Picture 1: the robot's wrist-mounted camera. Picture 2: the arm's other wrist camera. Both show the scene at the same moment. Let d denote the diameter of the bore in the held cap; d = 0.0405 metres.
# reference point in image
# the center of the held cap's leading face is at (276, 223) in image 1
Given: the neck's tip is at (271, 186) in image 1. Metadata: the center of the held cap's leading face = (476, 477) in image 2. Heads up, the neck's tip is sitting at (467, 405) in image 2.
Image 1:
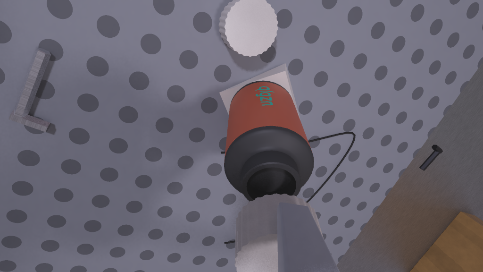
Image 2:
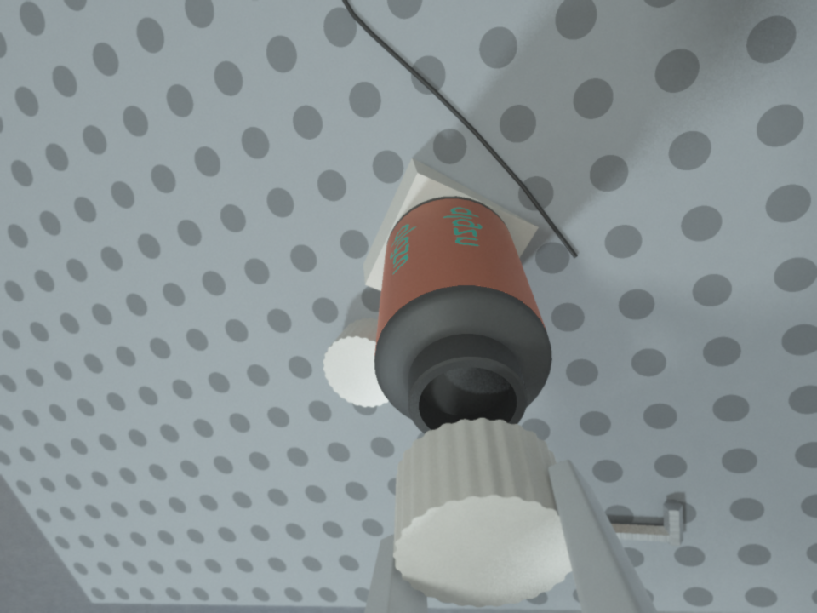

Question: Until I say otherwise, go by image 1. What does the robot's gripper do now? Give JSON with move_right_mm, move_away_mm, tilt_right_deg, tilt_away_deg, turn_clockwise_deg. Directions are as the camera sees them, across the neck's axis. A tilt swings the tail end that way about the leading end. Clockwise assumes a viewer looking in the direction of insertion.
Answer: {"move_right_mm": -0.1, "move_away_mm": 0.0, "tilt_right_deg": 0, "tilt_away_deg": 0, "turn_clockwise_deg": 0}
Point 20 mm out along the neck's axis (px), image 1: (274, 210)
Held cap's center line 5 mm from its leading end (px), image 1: (277, 230)
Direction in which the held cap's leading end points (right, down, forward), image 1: [0.01, -0.53, 0.85]
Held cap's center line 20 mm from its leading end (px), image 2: (484, 541)
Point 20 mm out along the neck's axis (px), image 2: (473, 451)
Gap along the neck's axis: 29.5 mm
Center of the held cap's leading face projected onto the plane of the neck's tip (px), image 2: (467, 405)
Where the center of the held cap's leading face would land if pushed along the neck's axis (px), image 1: (271, 186)
